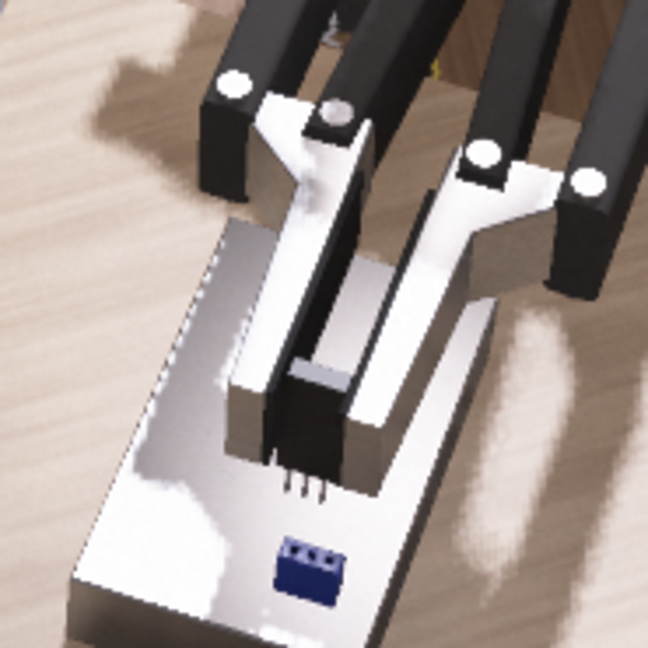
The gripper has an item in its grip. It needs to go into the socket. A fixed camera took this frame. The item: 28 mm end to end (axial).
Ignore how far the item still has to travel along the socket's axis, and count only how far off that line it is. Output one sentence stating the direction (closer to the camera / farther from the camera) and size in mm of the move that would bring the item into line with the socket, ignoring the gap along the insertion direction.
Move it 5.4 mm closer to the camera.

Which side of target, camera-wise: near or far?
Far.

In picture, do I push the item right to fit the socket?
Yes

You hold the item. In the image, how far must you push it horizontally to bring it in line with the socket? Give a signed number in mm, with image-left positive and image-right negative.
-2.2 mm

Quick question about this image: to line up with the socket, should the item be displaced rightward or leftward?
It should be displaced rightward.
